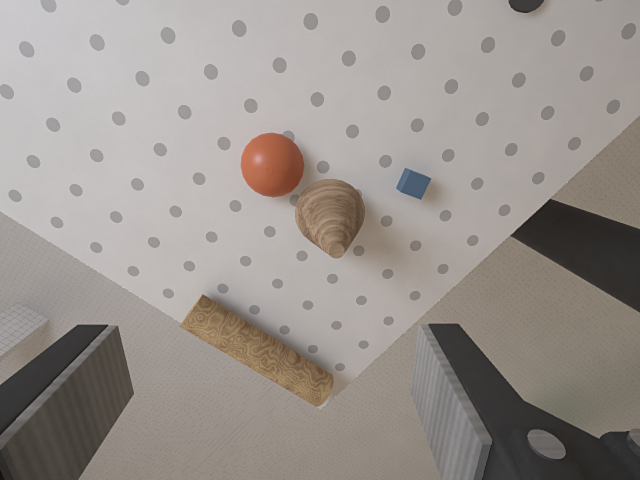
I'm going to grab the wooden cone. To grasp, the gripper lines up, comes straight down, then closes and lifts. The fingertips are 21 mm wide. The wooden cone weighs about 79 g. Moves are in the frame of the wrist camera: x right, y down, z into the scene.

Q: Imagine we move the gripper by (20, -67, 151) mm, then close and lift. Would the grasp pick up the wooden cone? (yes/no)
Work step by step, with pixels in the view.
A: Open fingertips: (280, 187) and (380, 187)
Their height above the table: 72 mm
Way in: clear.
Between the pads: nothing. They close 17 mm to the side of it.
Answer: no

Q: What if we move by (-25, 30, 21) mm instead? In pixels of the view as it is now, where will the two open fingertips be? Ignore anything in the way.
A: (86, 432) and (316, 429)

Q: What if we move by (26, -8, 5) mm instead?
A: (238, 322) and (505, 321)

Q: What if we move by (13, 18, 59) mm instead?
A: (240, 351) and (405, 350)

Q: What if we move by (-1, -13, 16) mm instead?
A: (156, 297) and (396, 296)

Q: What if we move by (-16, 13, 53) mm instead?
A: (163, 343) and (337, 342)

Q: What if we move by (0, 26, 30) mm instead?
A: (179, 403) and (388, 401)

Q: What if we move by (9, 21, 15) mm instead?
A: (186, 414) and (428, 411)

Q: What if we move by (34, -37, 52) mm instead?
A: (286, 221) and (460, 221)
